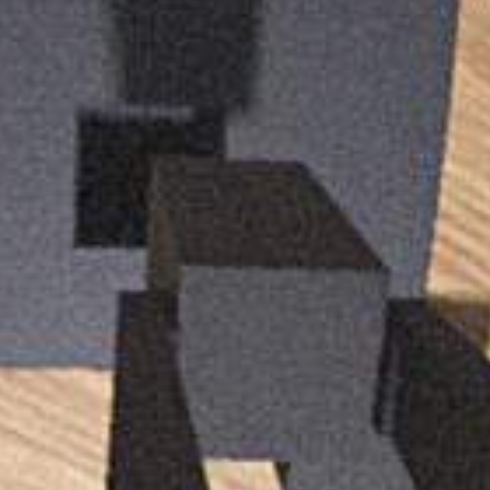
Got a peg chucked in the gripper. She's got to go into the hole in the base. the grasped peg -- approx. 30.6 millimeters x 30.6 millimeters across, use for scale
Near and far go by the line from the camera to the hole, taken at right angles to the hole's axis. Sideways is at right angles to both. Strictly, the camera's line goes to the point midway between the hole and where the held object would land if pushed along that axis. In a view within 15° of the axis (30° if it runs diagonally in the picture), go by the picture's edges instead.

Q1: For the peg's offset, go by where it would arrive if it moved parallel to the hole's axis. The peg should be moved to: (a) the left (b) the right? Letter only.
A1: a
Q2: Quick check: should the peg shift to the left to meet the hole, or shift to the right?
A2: It should shift to the left.
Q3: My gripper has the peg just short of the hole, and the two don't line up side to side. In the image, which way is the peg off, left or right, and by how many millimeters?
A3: Right, 11.1 mm
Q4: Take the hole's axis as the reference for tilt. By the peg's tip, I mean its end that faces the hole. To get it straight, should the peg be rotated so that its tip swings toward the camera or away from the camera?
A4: Toward the camera
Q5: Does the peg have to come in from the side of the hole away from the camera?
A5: Yes
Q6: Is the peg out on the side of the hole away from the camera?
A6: Yes
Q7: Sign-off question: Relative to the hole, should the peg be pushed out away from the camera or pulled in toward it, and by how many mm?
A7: In toward the camera, 5.1 mm
